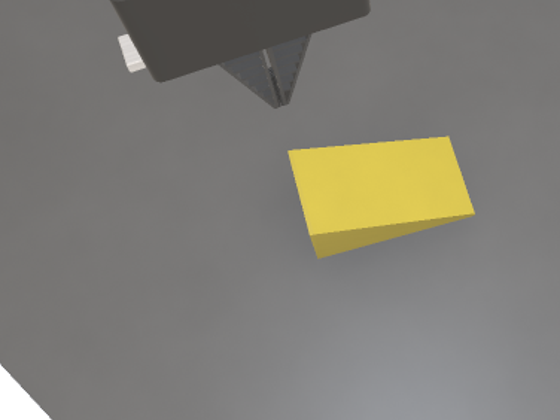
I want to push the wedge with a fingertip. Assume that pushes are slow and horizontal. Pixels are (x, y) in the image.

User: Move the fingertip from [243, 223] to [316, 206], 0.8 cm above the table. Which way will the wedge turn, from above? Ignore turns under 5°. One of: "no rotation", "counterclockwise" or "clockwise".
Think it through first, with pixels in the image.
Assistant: In the image, it goes mostly right.
The center of mass is at [362, 194].
The push's line passes through the center of mass.
Pushing right, through the center of mass, slides it with almost no turn.
Answer: no rotation
